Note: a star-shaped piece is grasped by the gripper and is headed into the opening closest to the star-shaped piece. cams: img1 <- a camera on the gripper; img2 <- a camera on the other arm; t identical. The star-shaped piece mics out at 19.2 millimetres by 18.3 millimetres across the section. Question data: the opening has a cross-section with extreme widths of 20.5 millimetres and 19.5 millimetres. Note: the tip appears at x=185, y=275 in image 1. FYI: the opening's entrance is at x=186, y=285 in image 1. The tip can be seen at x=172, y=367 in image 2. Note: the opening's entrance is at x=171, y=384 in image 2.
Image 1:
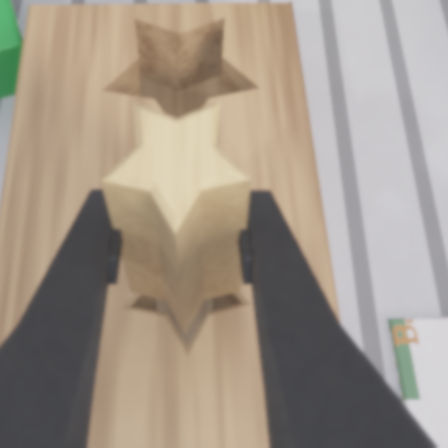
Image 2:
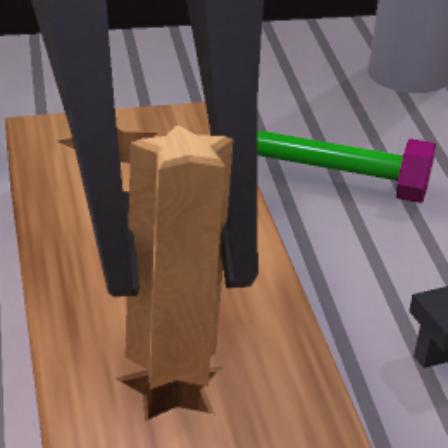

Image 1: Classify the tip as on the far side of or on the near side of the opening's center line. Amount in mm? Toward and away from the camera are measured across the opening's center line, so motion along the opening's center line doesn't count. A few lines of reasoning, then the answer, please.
Image 1: tip at x=185, y=275, opening at x=186, y=285
Image 2: tip at x=172, y=367, opening at x=171, y=384
Let g be the gap along the axis, d the offset away from image 1's camera, and s the offset to the right in image 1
s ≈ -0.1 mm
In image 1 it looks 1.6 mm out along the axis: 0.37 g + 0.93 d = 1.6
In image 2 it looks 3.6 mm out along the axis: 0.73 g - 0.67 d - 0.1 s = 3.6
Solving: g = 4.8 mm, d = -0.2 mm
=> Near side, 0.2 mm
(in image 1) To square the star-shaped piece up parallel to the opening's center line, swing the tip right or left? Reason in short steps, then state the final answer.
Tip at x=185, y=275
50 mm back along its center line: x=176, y=155
If it were straight, that would be at x=190, y=122
The difference has a component of 12.9 px left
At about 7.57 px/mm, that's 12.9 / 7.57 = 1.7 mm
Its top leans asin(1.7 / 50) = 2° that way, so its tip points right
=> Left
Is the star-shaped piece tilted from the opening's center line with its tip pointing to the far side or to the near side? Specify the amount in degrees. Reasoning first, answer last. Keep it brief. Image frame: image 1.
If it were straight, the star-shaped piece would be seen about 23° from end-on
It's seen about 17° from end-on
Its top leans 23 - 17 = 6° to the near side, so its tip points to the far side
=> Far side, 6°
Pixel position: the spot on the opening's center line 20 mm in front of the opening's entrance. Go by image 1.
x=187, y=236
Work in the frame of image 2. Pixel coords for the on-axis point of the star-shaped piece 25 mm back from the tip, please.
x=178, y=263
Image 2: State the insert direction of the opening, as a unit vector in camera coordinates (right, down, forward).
[0.01, 0.77, 0.64]
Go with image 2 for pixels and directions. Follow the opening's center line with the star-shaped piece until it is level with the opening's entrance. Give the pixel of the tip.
x=172, y=384
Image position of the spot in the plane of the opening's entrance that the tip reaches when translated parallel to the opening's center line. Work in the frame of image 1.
x=185, y=285
